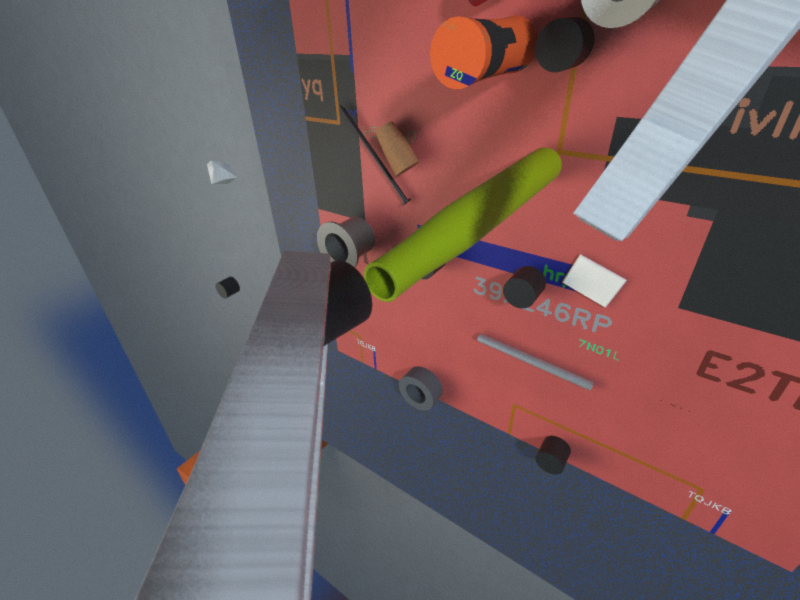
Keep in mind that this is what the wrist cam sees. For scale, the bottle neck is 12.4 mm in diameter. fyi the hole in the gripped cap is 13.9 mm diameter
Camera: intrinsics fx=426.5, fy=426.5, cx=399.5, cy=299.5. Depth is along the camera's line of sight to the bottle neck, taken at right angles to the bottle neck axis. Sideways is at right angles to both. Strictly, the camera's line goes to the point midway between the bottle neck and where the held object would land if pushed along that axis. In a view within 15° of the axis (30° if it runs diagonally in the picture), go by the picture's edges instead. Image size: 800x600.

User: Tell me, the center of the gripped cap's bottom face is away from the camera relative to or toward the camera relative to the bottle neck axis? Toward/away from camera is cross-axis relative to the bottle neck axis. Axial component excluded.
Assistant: away
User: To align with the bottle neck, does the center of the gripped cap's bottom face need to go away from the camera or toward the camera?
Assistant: toward
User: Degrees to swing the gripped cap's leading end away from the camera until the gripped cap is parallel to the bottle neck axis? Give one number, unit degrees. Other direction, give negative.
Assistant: +0.4
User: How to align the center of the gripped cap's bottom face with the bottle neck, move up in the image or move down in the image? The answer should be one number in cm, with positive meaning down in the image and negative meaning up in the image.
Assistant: +0.30
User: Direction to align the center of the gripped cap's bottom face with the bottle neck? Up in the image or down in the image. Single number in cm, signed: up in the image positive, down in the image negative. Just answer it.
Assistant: -0.30
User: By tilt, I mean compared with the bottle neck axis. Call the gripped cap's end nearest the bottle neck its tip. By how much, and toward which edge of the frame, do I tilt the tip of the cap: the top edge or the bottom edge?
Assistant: 5.6° toward the top edge
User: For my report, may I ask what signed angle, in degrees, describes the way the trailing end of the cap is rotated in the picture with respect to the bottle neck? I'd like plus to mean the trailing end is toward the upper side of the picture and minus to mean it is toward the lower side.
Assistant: +5.6°
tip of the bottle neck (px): x=380, y=282
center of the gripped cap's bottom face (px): x=348, y=291
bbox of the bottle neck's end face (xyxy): [363, 262, 398, 302]
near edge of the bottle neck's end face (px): x=392, y=274
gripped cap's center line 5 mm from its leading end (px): x=334, y=299
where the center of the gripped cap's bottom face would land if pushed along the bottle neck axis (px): x=369, y=277
